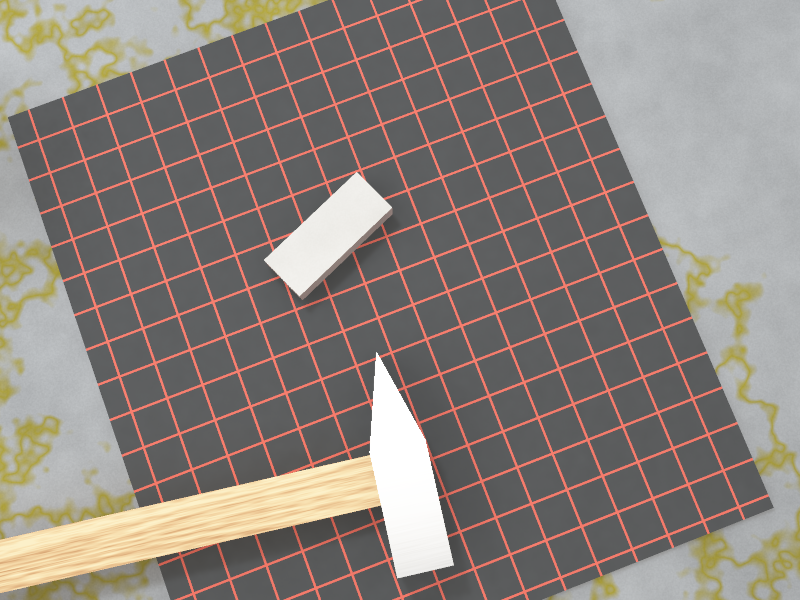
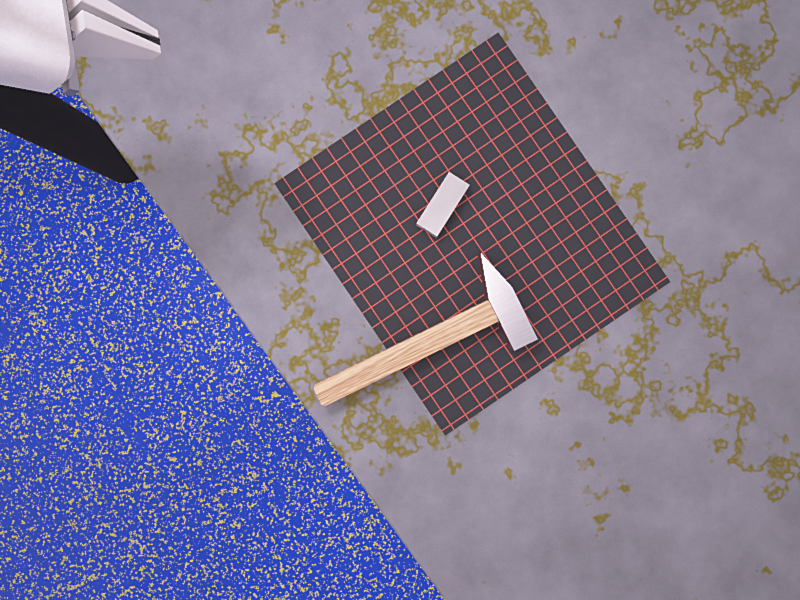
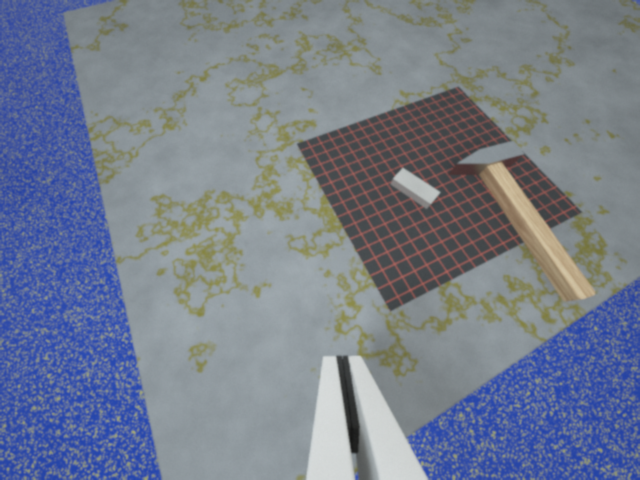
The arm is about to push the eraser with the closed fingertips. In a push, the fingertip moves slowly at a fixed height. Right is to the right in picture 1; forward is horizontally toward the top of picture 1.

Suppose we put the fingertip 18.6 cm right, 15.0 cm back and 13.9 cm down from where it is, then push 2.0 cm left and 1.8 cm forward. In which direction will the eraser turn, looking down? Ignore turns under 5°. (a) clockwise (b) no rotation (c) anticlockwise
a
